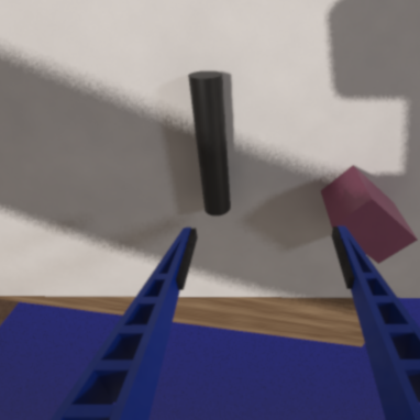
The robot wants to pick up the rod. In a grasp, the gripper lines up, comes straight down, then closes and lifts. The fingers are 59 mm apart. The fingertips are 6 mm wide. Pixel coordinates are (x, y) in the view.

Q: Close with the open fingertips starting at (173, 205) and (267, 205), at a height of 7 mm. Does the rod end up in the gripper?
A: Yes
